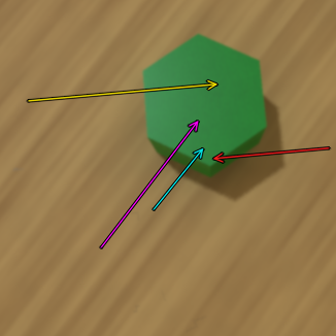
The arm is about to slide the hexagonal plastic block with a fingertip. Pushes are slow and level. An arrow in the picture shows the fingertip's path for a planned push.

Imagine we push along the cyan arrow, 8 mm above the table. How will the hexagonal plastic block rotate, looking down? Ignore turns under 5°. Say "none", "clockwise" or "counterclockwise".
counterclockwise
